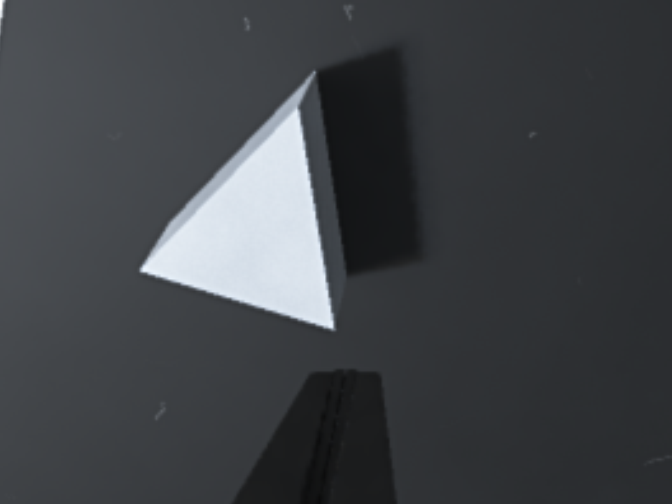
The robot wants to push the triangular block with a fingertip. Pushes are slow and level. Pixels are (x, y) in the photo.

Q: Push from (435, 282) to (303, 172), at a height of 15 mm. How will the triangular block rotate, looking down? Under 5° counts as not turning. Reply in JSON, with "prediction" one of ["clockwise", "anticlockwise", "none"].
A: {"prediction": "anticlockwise"}
